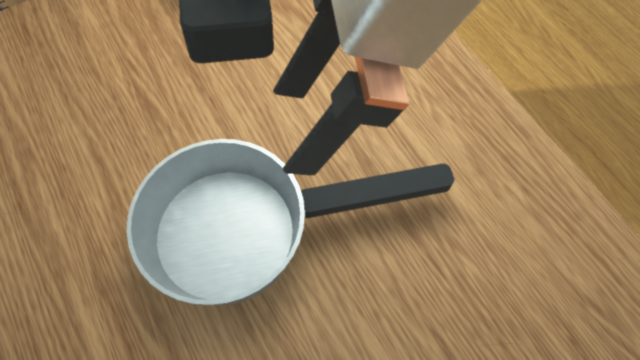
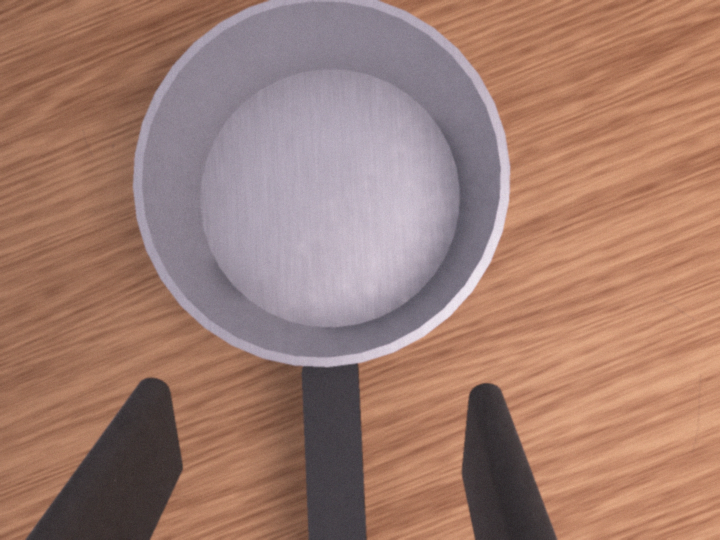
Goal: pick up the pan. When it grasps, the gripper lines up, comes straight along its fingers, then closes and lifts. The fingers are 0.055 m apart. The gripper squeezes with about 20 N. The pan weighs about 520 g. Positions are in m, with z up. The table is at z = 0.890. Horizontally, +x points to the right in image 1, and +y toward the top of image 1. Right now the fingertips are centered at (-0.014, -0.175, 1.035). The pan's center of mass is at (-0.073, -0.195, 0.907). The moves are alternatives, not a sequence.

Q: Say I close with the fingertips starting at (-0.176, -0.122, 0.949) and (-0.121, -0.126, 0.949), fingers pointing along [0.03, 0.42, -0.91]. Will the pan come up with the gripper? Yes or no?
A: No

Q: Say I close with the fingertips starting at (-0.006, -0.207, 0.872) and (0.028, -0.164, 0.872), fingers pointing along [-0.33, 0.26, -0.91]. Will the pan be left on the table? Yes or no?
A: Yes

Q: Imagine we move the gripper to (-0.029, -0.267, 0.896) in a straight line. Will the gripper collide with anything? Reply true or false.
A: true
